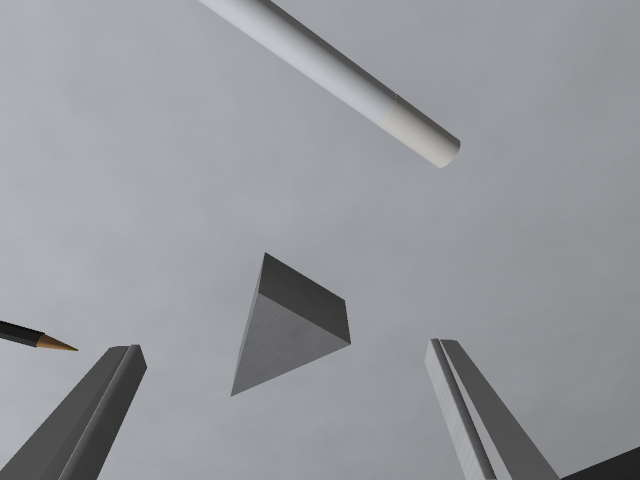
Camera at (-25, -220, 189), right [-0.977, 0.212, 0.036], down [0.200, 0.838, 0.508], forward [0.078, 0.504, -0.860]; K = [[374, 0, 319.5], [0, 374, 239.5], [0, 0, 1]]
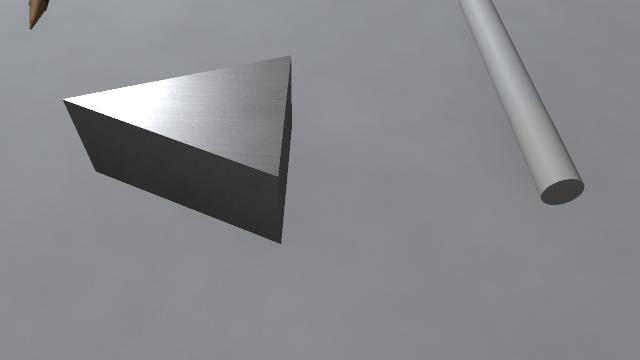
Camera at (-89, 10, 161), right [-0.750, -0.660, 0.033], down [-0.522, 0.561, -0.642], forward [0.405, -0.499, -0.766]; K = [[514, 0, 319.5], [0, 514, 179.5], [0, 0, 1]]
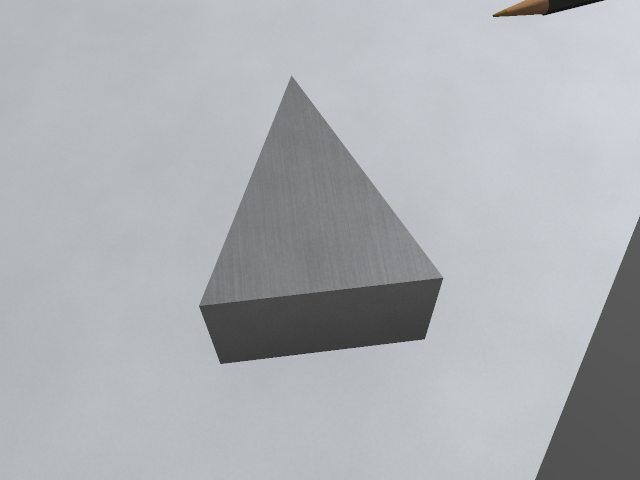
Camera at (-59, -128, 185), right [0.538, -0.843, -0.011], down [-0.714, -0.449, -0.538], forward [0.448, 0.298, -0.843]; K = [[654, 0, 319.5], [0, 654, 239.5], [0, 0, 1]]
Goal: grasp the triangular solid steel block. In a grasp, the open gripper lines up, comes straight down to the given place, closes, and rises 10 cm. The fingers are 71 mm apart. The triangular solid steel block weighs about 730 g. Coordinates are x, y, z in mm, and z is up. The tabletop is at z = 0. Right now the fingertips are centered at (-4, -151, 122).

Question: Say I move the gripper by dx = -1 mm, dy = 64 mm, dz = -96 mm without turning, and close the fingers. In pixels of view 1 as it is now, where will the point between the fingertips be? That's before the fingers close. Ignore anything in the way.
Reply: (325, 298)

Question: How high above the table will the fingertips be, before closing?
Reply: 25 mm

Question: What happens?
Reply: A finger hits the triangular solid steel block on the way in.
